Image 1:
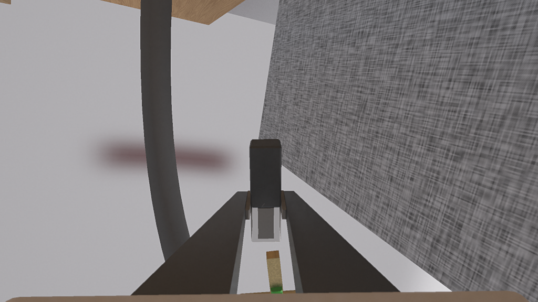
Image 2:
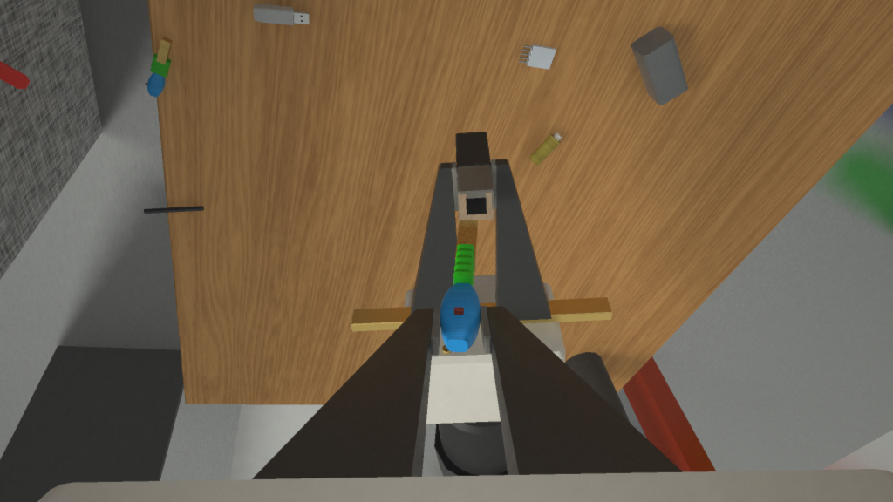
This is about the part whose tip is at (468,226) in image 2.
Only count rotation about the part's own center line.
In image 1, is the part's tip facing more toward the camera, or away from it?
Toward
